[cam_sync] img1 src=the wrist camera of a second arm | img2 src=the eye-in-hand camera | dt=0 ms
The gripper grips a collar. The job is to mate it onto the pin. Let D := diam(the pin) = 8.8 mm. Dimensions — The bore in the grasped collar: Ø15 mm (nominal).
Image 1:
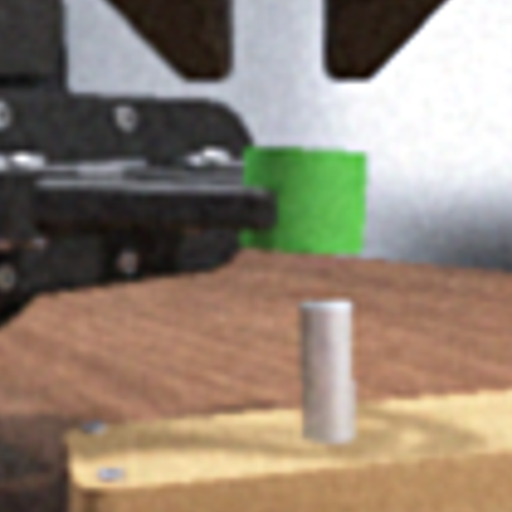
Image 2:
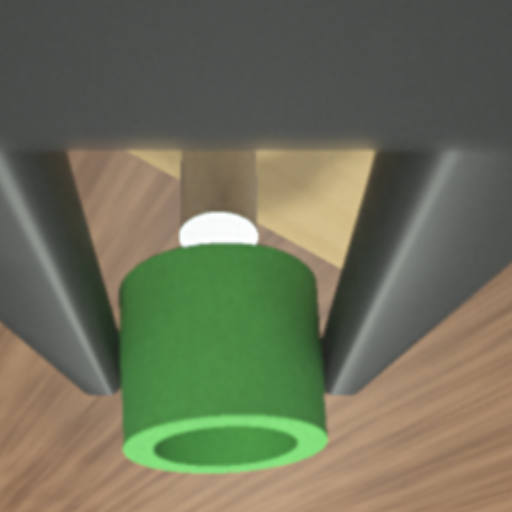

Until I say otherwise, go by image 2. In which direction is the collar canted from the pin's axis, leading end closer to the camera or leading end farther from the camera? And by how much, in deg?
Closer, 4°
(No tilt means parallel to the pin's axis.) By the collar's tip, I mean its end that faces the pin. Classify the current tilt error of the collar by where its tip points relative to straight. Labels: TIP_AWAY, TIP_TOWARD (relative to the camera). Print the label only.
TIP_TOWARD
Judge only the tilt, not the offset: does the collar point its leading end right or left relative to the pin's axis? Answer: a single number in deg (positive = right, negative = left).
-3
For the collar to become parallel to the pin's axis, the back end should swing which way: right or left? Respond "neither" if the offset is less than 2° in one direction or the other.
Left
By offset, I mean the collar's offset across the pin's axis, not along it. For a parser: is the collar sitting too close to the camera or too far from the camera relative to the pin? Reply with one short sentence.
It is too close to the camera.
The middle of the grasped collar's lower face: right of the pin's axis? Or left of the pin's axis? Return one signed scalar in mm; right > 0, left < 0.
-0.1
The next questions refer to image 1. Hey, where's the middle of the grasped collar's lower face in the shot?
(301, 249)
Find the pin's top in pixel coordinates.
(324, 304)
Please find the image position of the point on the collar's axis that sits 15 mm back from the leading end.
(306, 161)
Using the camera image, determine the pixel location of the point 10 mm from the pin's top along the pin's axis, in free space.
(322, 245)
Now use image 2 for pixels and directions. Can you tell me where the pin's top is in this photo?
(218, 237)
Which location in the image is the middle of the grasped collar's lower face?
(217, 292)
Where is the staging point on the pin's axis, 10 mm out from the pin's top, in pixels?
(218, 317)
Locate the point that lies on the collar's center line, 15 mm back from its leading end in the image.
(224, 428)
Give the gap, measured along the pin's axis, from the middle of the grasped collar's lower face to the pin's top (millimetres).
9.4 mm
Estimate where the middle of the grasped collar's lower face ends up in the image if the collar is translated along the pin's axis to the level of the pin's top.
(217, 214)
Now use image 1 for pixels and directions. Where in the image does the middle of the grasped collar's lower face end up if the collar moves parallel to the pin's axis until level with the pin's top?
(303, 303)
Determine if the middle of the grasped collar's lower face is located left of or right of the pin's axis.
Left
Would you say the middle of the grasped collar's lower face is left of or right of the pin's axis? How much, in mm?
Left, 3.6 mm
